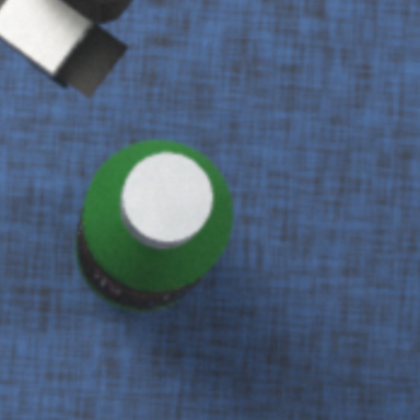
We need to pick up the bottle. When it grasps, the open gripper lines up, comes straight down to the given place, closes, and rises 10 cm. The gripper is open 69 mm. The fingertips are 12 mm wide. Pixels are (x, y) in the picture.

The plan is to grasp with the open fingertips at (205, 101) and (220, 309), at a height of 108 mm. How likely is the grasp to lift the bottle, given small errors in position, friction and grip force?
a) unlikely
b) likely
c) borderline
a
